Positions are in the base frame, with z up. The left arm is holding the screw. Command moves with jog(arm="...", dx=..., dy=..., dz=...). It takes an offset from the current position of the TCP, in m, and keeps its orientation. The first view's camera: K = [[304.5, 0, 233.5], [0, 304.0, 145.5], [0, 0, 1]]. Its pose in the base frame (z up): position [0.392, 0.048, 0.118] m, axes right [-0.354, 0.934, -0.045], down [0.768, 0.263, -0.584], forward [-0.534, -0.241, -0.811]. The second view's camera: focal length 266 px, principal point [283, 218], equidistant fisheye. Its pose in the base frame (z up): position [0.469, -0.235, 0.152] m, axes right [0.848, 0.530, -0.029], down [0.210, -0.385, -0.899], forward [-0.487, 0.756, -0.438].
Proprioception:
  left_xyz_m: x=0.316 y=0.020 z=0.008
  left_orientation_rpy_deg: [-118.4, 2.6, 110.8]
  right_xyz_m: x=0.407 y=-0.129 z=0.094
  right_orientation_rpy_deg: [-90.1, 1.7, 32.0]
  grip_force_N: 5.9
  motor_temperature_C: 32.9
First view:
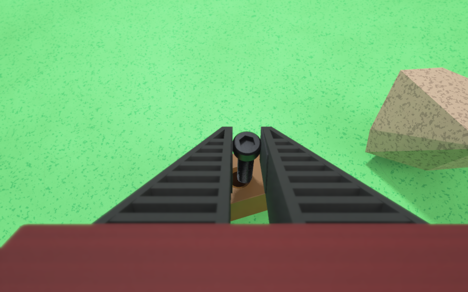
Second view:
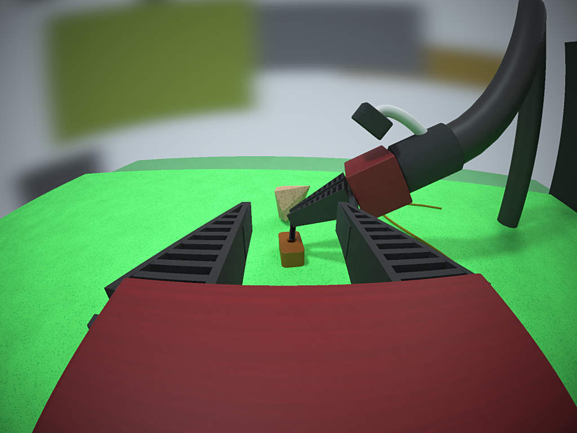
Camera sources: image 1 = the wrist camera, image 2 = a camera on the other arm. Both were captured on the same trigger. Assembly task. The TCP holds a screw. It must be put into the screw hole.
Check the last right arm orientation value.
[-90.1, 1.7, 32.0]
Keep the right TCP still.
jog(arm="right", dx=0.000, dy=0.000, dz=0.000)
